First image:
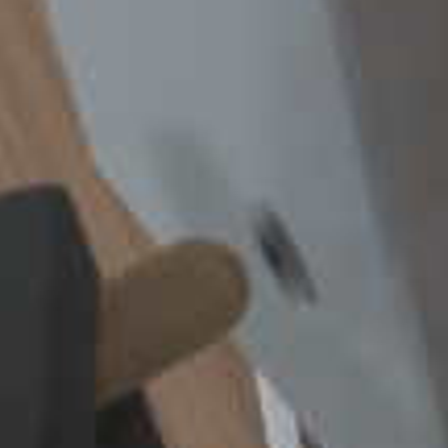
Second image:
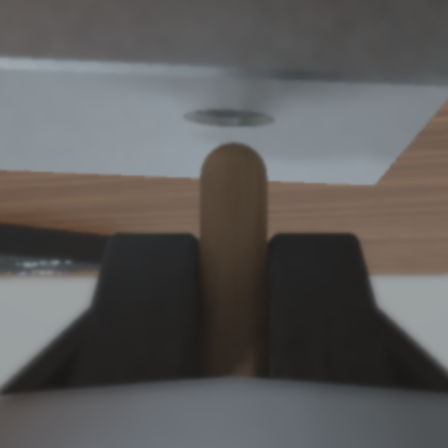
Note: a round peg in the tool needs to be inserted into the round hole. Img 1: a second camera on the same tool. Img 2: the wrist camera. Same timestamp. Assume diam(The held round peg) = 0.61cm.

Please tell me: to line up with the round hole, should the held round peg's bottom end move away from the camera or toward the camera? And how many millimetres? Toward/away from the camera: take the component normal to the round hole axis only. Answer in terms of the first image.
toward, 1.7 mm
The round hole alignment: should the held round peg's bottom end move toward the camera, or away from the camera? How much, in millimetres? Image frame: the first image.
toward, 1.7 mm
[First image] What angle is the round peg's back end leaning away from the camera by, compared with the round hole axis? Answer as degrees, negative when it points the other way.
-1
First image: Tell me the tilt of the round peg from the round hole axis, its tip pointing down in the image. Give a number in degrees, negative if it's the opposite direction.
-4
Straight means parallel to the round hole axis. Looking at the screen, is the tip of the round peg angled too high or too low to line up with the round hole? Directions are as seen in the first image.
Too high
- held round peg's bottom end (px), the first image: [241, 264]
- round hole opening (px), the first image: [282, 258]
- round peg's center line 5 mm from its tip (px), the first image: [168, 307]
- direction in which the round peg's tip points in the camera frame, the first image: [0.84, -0.46, 0.28]
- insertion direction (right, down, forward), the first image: [0.88, -0.40, 0.26]
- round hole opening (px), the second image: [228, 118]
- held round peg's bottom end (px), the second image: [233, 143]
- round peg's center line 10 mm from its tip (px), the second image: [233, 254]
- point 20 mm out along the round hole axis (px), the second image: [219, 348]
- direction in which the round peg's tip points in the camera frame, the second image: [0.00, -0.93, 0.36]
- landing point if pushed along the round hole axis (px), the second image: [234, 122]
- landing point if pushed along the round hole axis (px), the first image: [270, 249]
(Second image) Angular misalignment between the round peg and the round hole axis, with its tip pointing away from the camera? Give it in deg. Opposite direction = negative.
+3
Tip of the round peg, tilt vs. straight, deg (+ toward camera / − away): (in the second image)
-3°
